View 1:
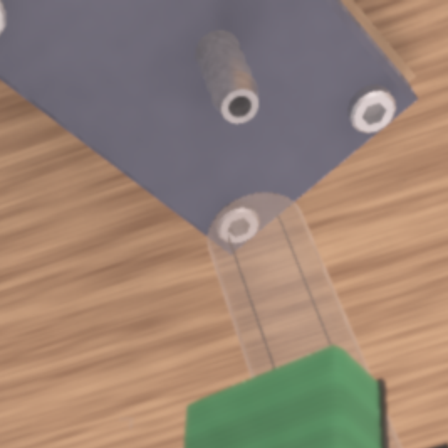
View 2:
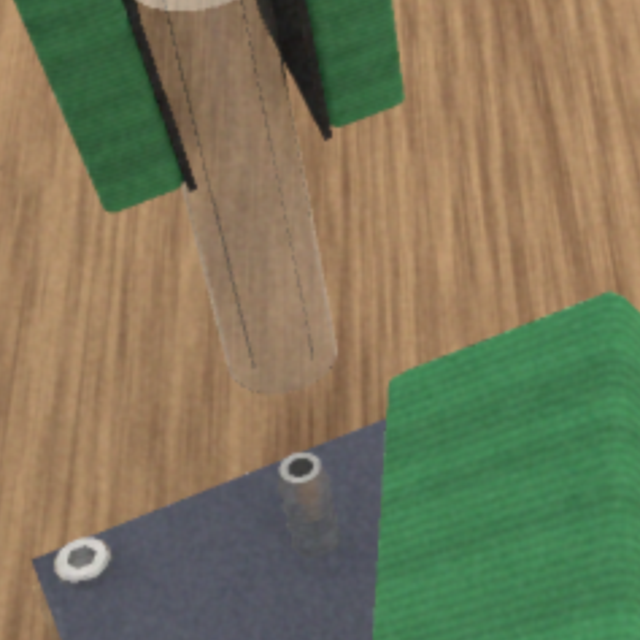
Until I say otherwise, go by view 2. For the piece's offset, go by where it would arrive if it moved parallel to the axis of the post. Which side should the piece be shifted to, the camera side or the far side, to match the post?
The far side, 4 mm.
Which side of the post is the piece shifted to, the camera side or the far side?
The camera side, 4 mm.
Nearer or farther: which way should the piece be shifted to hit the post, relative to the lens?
Farther
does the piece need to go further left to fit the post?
yes
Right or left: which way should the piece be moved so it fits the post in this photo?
left
